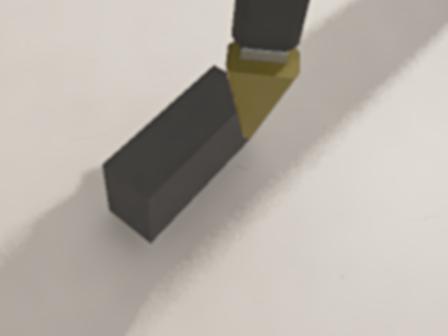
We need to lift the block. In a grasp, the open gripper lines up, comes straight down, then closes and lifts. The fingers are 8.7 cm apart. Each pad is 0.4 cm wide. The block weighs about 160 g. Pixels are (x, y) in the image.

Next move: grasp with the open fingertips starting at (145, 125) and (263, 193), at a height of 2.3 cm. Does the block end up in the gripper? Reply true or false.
true
